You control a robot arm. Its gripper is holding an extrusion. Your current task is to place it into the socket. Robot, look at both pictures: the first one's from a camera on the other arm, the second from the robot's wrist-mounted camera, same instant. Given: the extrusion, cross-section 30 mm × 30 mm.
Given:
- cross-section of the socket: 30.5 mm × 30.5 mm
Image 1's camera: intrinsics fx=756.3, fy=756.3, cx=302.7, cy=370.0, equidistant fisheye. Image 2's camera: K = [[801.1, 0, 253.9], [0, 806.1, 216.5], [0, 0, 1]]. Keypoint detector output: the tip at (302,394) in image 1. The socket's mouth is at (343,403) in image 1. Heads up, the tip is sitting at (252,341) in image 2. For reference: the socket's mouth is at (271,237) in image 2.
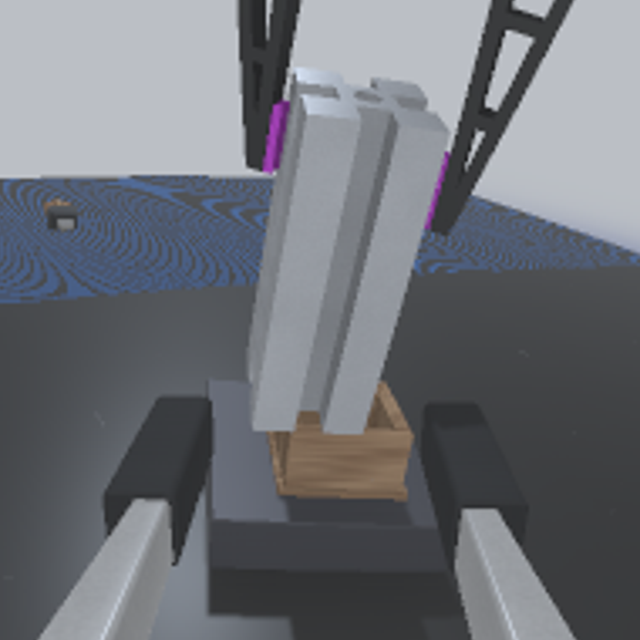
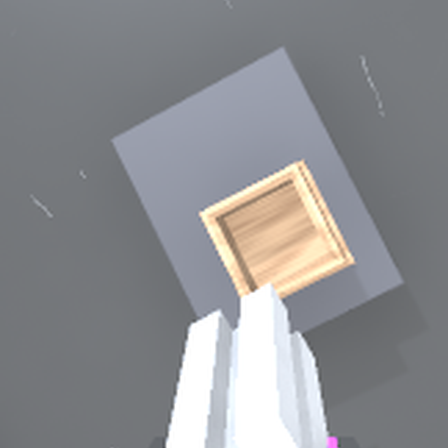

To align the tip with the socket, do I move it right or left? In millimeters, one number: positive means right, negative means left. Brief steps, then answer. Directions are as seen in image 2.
Tip at (252,341), socket at (271,237)
Gap along the axis ≈ 15.5 mm
Pushed straight in, it lands at (259,335)
Its miss has a component of 12.3 px left
Scale that way ≈ 2.85 px/mm
Offset = 12.3 / 2.85 = 4.3 mm
So: 4.3
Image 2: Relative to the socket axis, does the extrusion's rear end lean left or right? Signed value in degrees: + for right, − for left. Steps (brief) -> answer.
Tip at (252,341)
50 mm back along its center line: (252,416)
If it were straight, that would be at (226,368)
The difference has a component of 25.0 px right
At about 3.68 px/mm, that's 25.0 / 3.68 = 6.8 mm
Its rear end leans asin(6.8 / 50) = 8° that way, so its tip points left
So: 8
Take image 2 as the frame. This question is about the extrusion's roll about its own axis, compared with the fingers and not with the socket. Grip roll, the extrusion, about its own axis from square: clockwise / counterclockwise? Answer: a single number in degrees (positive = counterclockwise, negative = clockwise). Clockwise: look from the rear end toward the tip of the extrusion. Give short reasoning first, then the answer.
Across its tip, its midline runs from (213,362) to (292,320)
Square in the fingers, that would run from (207,341) to (298,341)
So it's rolled about 29° counterclockwise
So: 29
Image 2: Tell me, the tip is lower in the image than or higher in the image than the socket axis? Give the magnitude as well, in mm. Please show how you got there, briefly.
Tip at (252,341), socket at (271,237)
Gap along the axis ≈ 15.5 mm
Pushed straight in, it lands at (259,335)
Its miss has a component of 98.0 px toward the bottom of the picture
Scale that way ≈ 2.89 px/mm
Offset = 98.0 / 2.89 = 33.9 mm
So: 33.9 mm lower
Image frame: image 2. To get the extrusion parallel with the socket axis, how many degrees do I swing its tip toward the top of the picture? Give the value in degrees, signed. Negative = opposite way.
-15
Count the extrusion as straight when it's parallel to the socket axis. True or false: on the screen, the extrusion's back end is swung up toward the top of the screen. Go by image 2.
False
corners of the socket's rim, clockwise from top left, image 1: (292,380), (378,386), (398,427), (303,422)
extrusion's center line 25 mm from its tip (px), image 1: (317,323)
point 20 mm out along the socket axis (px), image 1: (352,346)
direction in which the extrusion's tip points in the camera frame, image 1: [-0.16, 0.75, 0.64]
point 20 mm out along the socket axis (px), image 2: (264,238)
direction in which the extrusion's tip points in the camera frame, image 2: [0.00, -0.25, 0.97]
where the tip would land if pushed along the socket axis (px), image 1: (295,442)
